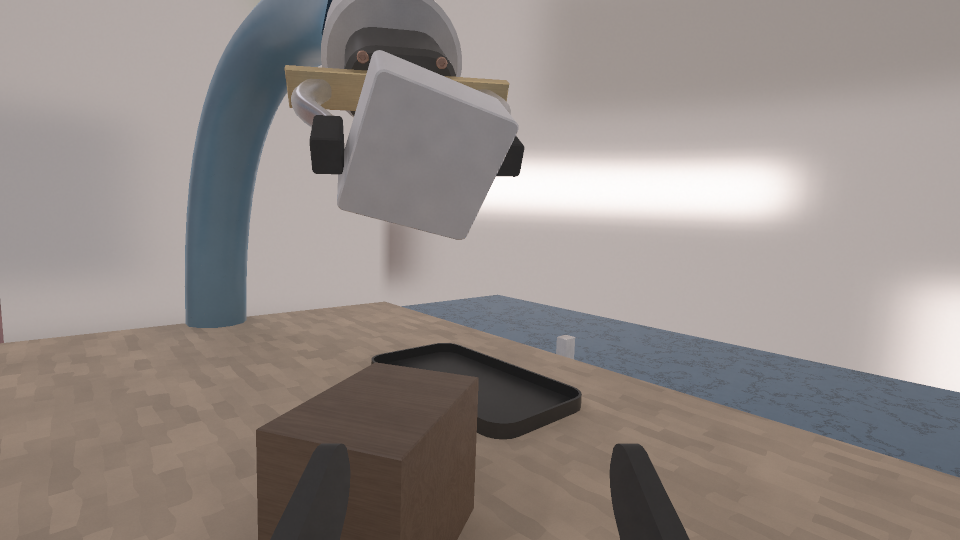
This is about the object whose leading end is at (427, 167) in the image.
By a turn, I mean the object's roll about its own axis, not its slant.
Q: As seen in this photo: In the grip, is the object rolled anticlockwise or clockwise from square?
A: Clockwise
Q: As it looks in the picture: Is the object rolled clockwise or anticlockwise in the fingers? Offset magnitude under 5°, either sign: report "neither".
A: Clockwise
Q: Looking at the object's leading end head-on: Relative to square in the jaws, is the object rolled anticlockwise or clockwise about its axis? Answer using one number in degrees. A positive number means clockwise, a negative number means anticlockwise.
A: 18
